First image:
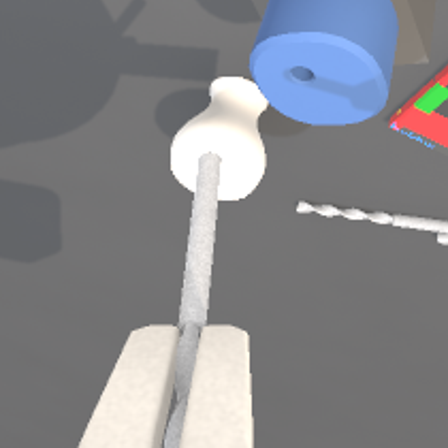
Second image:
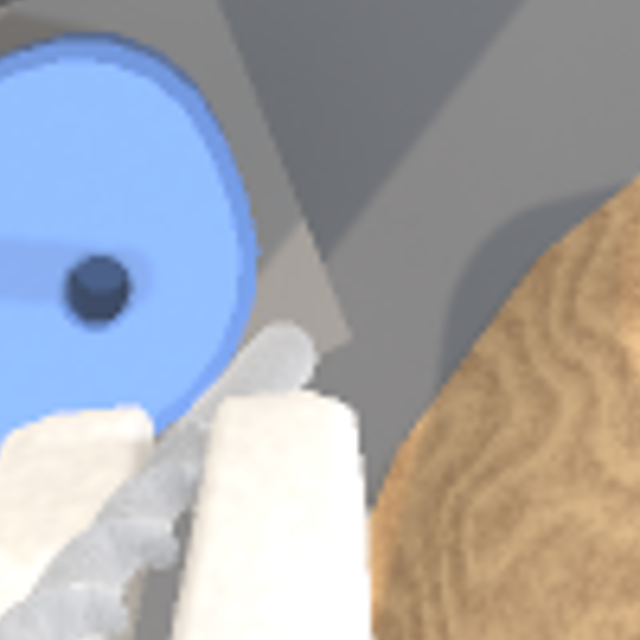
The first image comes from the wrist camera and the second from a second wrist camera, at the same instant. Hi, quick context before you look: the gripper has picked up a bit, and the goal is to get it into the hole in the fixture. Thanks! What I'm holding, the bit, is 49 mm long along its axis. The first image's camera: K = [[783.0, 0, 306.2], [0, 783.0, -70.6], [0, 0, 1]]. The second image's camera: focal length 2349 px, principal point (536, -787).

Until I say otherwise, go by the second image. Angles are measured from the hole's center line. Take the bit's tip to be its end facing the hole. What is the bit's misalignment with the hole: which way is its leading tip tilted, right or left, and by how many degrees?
Right, 12 degrees
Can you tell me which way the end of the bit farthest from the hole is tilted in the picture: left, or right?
Left
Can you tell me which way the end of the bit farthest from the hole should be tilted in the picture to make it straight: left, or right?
Right
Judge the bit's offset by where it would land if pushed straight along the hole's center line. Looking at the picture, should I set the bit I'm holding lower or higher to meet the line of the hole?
higher
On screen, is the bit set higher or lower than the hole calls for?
lower
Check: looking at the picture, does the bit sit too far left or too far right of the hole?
Too far right
